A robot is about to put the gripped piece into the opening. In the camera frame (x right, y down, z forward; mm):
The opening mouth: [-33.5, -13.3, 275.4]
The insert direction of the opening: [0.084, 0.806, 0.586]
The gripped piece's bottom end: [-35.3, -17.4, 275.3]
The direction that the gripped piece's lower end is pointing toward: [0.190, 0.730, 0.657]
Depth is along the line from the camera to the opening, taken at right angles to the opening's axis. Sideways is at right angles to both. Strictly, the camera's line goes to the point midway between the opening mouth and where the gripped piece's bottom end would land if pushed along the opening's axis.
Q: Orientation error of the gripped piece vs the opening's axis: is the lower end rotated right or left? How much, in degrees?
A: right, 7°
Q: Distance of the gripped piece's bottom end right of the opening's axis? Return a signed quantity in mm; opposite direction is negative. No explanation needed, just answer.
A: -1.0
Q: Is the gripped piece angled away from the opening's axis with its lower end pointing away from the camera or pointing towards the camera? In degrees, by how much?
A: away, 5°
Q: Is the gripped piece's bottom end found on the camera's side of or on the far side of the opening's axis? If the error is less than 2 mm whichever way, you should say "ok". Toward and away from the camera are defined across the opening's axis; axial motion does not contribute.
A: far side
